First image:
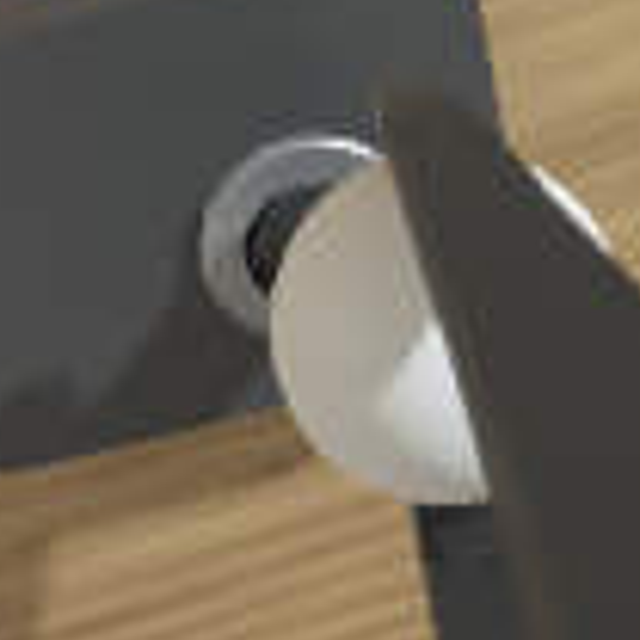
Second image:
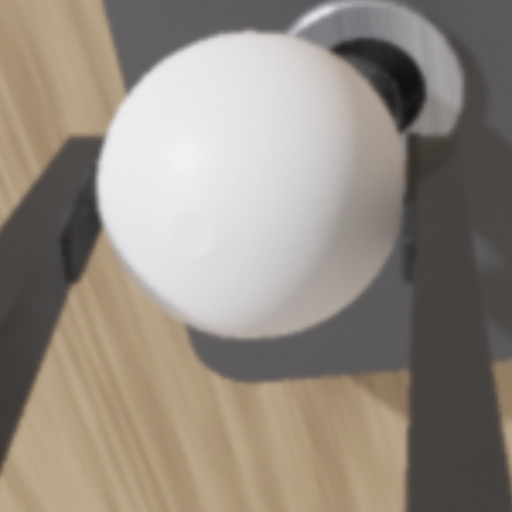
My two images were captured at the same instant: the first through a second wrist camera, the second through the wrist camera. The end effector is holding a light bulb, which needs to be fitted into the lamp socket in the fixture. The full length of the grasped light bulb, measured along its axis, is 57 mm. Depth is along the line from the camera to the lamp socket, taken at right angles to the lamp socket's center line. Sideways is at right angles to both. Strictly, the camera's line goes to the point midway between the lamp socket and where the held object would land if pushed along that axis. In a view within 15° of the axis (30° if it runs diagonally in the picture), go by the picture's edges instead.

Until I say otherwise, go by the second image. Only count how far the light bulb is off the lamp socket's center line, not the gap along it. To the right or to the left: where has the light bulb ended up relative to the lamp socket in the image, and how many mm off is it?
To the left, 2.2 mm
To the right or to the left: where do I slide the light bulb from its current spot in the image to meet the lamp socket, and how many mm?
To the right, 2.2 mm
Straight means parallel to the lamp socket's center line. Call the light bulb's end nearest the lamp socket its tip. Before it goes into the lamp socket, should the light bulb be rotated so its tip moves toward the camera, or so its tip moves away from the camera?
It should be rotated so its tip moves toward the camera.
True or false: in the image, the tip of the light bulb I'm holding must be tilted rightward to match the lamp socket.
False
